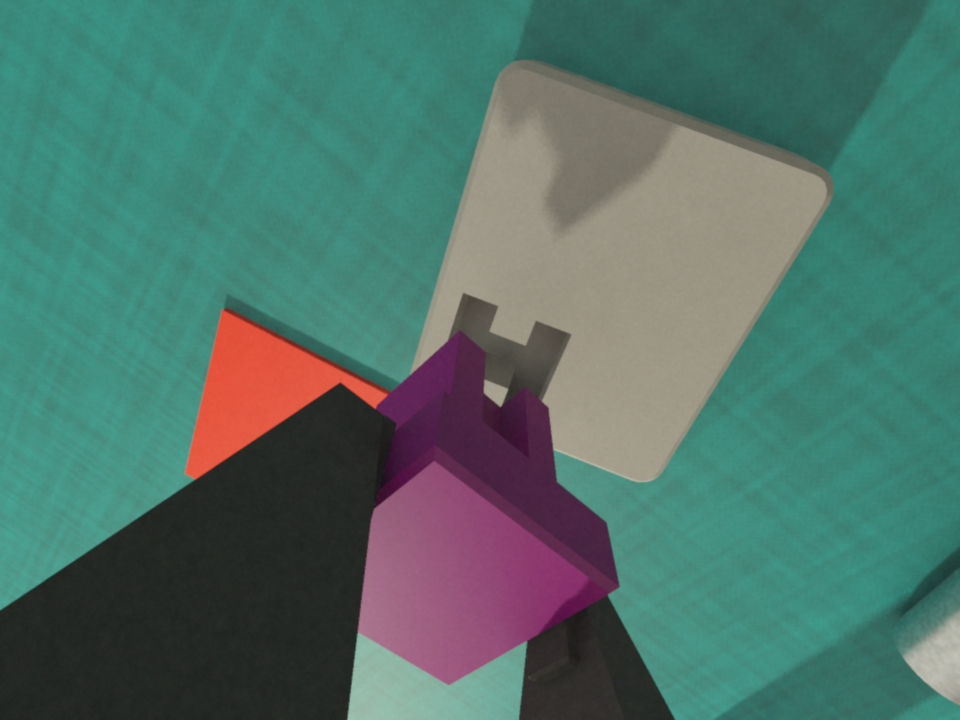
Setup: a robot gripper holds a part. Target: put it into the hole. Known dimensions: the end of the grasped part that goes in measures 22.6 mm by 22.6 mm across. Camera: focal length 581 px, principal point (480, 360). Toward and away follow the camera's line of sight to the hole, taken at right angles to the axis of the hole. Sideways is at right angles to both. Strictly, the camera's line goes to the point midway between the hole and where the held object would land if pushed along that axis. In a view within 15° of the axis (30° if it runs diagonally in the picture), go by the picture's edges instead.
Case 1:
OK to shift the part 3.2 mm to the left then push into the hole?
No. That move goes the wrong way. Swing the part's back end 11 deg to the left, pivoting on its tip. Turn it 27 deg anticlockwise, as seen from its back end. Move the part 3.2 mm to the right. Then guide it straight in.
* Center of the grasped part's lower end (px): (462, 404)
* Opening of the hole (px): (499, 360)
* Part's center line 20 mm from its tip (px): (454, 477)
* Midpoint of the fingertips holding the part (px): (465, 499)
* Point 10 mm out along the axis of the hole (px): (489, 382)
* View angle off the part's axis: 35 deg
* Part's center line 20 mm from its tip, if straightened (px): (431, 469)
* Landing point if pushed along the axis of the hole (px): (486, 354)
